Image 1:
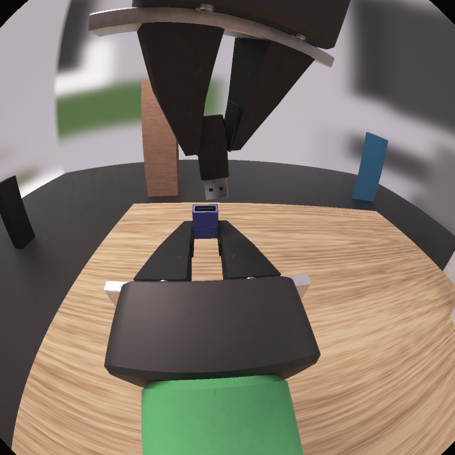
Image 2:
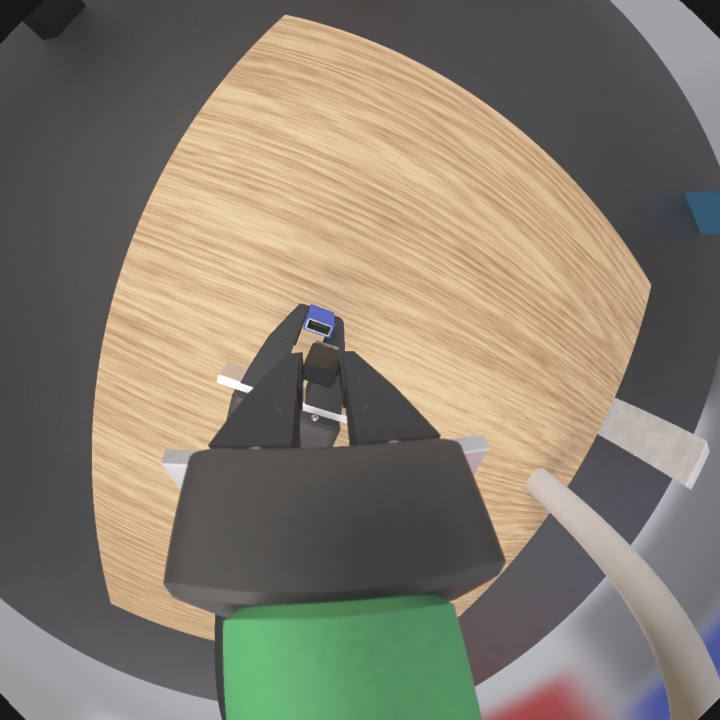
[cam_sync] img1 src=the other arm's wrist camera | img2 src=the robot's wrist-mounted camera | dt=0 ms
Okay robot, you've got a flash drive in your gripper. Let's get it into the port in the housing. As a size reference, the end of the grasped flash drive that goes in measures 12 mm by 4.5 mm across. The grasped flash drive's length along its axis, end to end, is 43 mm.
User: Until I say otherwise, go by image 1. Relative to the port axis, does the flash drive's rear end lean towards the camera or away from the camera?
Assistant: Away
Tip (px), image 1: [216, 196]

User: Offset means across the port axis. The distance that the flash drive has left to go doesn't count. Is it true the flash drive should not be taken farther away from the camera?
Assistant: No

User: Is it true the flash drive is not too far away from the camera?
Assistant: Yes
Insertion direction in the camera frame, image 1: [-0.07, 0.68, 0.73]

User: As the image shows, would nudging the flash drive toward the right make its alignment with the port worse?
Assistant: Yes

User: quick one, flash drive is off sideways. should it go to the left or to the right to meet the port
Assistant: to the left
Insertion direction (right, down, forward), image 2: [-0.09, -0.48, 0.87]

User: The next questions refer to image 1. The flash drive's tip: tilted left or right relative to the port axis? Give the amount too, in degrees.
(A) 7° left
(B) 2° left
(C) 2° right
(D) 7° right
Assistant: D

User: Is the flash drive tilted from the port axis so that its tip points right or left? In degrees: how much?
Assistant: Right, 7°
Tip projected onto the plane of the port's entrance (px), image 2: [326, 338]
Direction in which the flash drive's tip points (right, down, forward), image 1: [0.05, 0.78, 0.63]
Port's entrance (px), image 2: [318, 327]

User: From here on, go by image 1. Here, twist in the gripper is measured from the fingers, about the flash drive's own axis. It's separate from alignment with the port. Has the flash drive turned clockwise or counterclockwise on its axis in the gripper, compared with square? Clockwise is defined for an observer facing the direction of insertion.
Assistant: Clockwise
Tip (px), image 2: [326, 347]

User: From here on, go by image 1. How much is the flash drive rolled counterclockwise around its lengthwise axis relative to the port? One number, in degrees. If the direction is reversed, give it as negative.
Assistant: 3

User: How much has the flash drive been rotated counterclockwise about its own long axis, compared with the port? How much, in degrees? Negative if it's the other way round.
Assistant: 3
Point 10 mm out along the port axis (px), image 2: [318, 334]
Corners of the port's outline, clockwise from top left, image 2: [309, 319], [331, 327], [327, 335], [306, 327]
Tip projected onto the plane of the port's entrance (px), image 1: [215, 213]
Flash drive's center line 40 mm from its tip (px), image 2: [319, 373]
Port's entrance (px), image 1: [205, 208]
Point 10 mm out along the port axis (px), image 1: [205, 194]
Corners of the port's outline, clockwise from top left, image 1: [194, 205], [215, 205], [216, 211], [194, 211]
